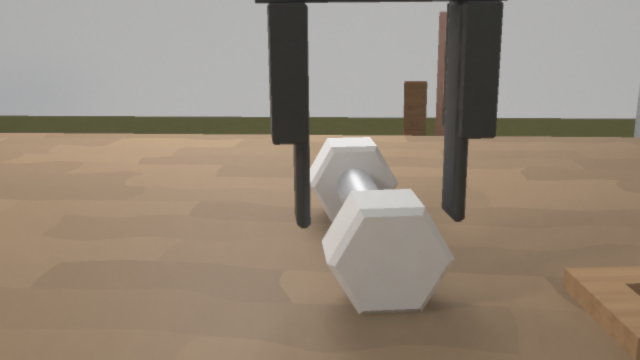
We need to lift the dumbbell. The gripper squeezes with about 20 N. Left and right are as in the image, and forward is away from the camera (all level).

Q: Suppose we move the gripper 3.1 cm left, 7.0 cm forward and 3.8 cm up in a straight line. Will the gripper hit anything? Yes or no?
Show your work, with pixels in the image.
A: Path of the gripper's tip: (378, 219) to (318, 123)
Height above the table: 3.4 cm to 7.1 cm
Nothing is in the way.
Answer: No
